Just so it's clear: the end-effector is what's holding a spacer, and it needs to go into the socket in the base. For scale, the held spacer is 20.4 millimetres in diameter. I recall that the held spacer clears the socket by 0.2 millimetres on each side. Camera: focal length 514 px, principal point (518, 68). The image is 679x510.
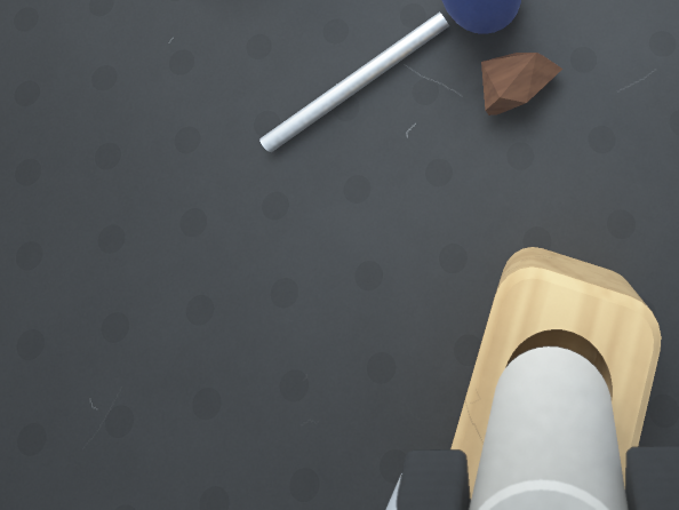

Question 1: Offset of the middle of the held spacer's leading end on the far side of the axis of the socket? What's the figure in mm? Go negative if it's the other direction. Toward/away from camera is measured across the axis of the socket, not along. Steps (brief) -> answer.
Leading end at (552, 406), socket at (557, 388)
Gap along the axis ≈ 8.2 mm
Pushed straight in, it lands at (550, 386)
Its miss has a component of 2.2 px towards the camera
Scale that way ≈ 5.85 px/mm
Offset = 2.2 / 5.85 = 0.4 mm
=> -0.4

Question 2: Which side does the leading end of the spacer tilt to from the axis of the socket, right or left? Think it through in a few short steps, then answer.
Leading end at (552, 406)
20 mm back along its center line: (549, 500)
If it were straight, that would be at (557, 475)
The difference has a component of 9.7 px left
At about 7.46 px/mm, that's 9.7 / 7.46 = 1.3 mm
Its rear end leans asin(1.3 / 20) = 4° that way, so its leading end points right
=> Right

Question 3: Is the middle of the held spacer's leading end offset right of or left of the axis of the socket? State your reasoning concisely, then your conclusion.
Leading end at (552, 406), socket at (557, 388)
Gap along the axis ≈ 8.2 mm
Pushed straight in, it lands at (550, 386)
Its miss has a component of 6.0 px left
Scale that way ≈ 5.32 px/mm
Offset = 6.0 / 5.32 = 1.1 mm
=> Left

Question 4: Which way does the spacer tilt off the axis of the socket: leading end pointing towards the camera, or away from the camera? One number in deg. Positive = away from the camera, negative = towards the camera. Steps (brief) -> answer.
If it were straight, the spacer would be seen about 23° from end-on
It's seen about 32° from end-on
Its rear end leans 32 - 23 = 9° away from the camera, so its leading end points towards the camera
=> -9

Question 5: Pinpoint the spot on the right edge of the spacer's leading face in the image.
(611, 405)

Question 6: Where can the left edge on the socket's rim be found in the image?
(502, 392)

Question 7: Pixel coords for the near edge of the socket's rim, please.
(552, 329)

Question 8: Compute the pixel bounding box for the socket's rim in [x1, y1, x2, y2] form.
[502, 329, 612, 450]

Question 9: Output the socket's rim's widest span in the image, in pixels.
121 px

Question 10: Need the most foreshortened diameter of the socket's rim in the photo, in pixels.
110 px

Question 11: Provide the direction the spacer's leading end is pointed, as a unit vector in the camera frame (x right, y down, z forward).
[0.09, 0.03, 1.00]
